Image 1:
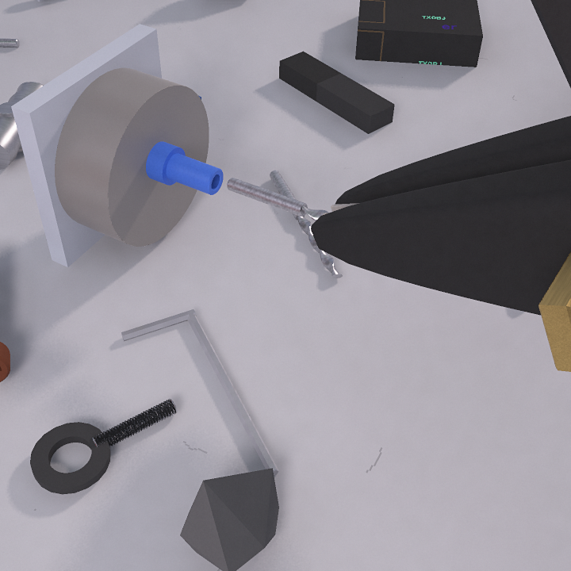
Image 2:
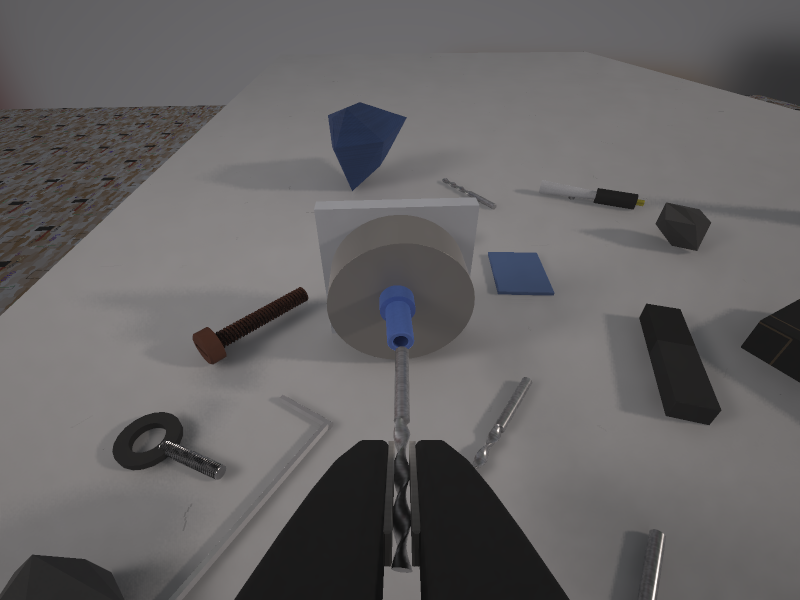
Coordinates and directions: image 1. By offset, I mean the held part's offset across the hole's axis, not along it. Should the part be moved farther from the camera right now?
Yes
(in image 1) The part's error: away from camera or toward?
Toward the camera.
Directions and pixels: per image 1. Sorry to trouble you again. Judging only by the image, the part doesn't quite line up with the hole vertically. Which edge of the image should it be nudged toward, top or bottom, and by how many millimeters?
Bottom, 1.2 mm
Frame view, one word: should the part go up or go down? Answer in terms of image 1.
down
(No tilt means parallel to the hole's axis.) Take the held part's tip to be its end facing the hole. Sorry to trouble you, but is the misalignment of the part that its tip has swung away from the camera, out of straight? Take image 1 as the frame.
Yes
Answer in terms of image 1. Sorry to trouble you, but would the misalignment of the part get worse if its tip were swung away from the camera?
Yes
